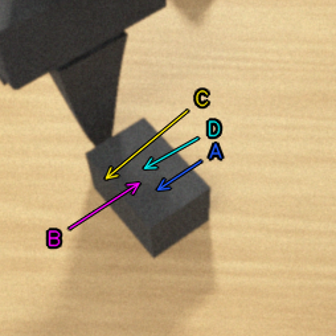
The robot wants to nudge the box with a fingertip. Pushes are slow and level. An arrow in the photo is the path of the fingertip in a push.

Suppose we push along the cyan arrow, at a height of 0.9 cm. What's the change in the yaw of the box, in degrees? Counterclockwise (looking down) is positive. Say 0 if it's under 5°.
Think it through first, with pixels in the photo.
The push goes from (198, 138) to (144, 168).
In the photo, it goes mostly left.
The center of mass is at (148, 187). Projected to the push's height, it's at (150, 197).
The push's line passes above the center of mass.
Pushing left, above the center of mass, turns it counterclockwise.
Answer: 28
